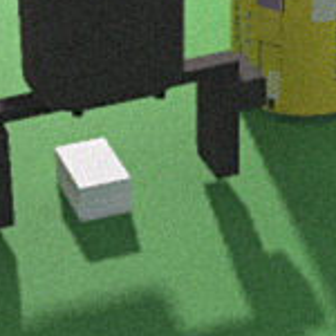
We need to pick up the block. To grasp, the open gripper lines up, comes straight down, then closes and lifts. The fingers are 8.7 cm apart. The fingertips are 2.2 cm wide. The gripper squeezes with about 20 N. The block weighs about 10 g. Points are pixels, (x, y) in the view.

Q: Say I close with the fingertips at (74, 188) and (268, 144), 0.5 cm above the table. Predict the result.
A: A finger hits the block on the way in.
